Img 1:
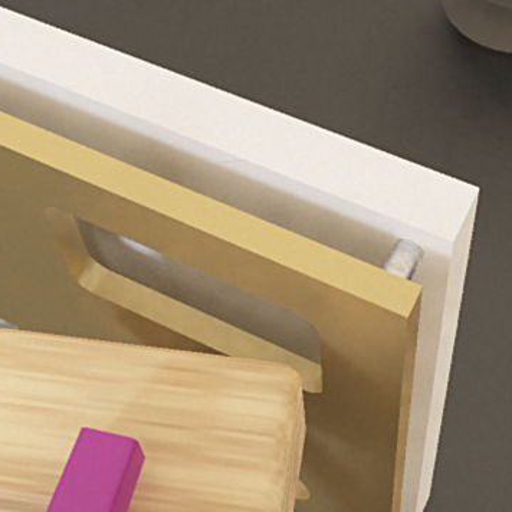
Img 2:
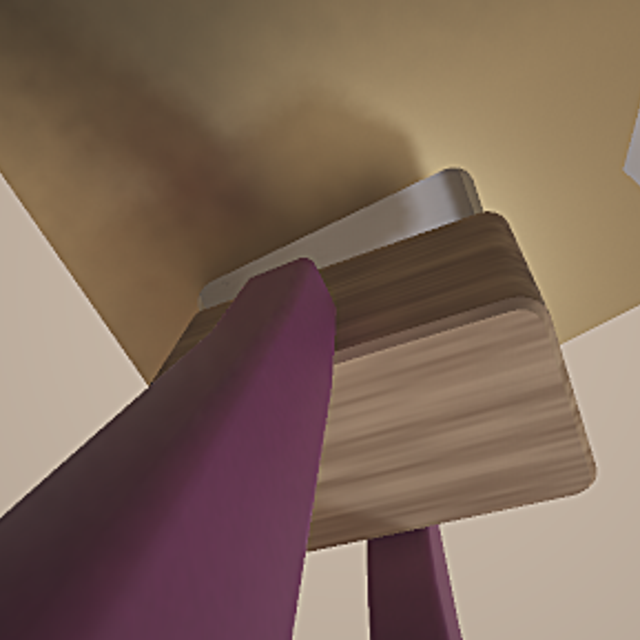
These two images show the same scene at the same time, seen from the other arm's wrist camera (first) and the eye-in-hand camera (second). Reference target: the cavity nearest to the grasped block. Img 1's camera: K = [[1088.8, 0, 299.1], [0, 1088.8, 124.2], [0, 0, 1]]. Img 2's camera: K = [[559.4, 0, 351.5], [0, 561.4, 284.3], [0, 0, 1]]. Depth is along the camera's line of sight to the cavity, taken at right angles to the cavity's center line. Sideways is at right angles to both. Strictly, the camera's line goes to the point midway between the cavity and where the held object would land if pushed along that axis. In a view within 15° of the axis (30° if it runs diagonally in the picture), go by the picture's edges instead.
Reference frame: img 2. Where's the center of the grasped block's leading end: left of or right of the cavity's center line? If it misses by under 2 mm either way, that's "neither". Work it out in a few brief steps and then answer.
Leading end at [367, 337], cavity at [362, 297]
Gap along the axis ≈ 15.7 mm
Pushed straight in, it lands at [348, 303]
Its miss has a component of 14.3 px left
Scale that way ≈ 5.17 px/mm
Offset = 14.3 / 5.17 = 2.8 mm
Answer: Left

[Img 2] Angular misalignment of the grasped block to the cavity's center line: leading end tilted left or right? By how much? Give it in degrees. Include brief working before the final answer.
Leading end at [367, 337]
20 mm back along its center line: [359, 418]
If it were straight, that would be at [402, 401]
The difference has a component of 45.8 px left
At about 7.4 px/mm, that's 45.8 / 7.4 = 6.2 mm
Its rear end leans asin(6.2 / 20) = 18° that way, so its leading end points right
Answer: Right, 18 deg
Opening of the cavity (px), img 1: [184, 301]
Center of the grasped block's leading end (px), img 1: [153, 380]
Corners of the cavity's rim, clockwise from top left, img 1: [39, 200], [318, 322], [322, 398], [75, 285]
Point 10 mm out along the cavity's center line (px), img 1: [156, 346]
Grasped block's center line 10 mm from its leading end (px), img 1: [139, 434]
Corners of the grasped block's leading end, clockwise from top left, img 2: [193, 316], [497, 210], [544, 359], [267, 436]
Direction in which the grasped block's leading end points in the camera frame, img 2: [0.08, -0.46, 0.88]
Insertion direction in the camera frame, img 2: [-0.21, -0.34, 0.92]
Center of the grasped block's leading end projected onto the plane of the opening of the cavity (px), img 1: [197, 308]
